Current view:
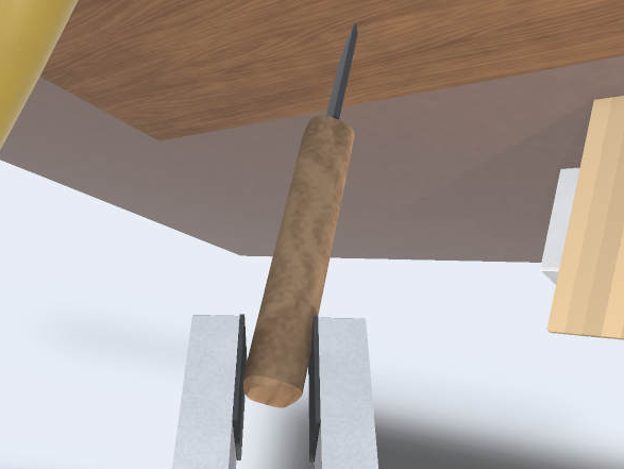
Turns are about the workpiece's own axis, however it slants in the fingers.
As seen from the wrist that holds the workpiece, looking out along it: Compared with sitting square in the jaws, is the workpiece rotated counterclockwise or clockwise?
Clockwise

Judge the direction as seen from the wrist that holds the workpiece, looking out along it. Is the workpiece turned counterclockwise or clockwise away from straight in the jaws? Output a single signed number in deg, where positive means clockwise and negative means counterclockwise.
15

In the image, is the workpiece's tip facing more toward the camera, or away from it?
Away

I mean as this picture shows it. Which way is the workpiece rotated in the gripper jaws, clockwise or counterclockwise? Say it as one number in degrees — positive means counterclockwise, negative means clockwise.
-15
